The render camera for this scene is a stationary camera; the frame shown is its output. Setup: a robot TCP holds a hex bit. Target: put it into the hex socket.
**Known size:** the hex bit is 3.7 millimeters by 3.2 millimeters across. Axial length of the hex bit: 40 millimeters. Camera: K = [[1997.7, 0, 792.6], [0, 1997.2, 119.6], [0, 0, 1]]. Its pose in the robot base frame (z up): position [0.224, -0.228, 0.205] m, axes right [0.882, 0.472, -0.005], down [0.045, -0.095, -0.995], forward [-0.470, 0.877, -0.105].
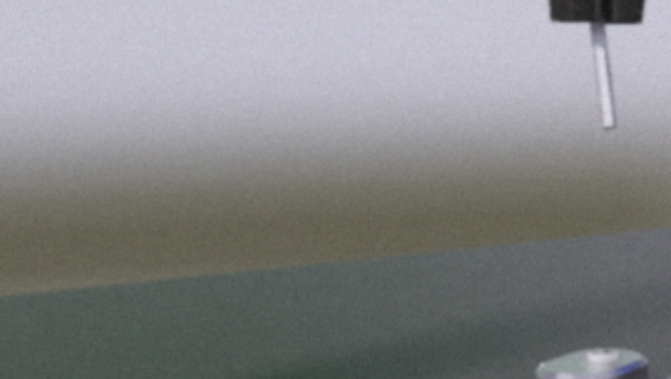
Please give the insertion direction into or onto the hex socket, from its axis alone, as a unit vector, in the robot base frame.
[0.00, 0.00, -1.00]
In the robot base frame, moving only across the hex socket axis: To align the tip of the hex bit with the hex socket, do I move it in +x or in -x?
-x
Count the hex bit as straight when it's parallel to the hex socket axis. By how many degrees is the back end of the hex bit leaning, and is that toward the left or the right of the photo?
6°, toward the left.
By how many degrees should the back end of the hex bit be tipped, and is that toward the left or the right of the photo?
6°, toward the right.
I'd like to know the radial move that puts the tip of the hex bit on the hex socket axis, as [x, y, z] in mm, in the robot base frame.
[-2.7, 0.0, 0.0]
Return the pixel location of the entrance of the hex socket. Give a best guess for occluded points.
(602, 351)
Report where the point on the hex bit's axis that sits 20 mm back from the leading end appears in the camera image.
(599, 44)
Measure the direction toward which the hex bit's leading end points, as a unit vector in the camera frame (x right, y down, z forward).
[0.13, 0.98, -0.16]
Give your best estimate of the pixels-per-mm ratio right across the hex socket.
4.3
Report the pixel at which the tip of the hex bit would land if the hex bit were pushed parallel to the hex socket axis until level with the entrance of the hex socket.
(612, 352)
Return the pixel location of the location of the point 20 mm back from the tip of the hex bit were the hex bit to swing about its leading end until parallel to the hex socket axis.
(608, 41)
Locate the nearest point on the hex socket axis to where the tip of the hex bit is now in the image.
(599, 127)
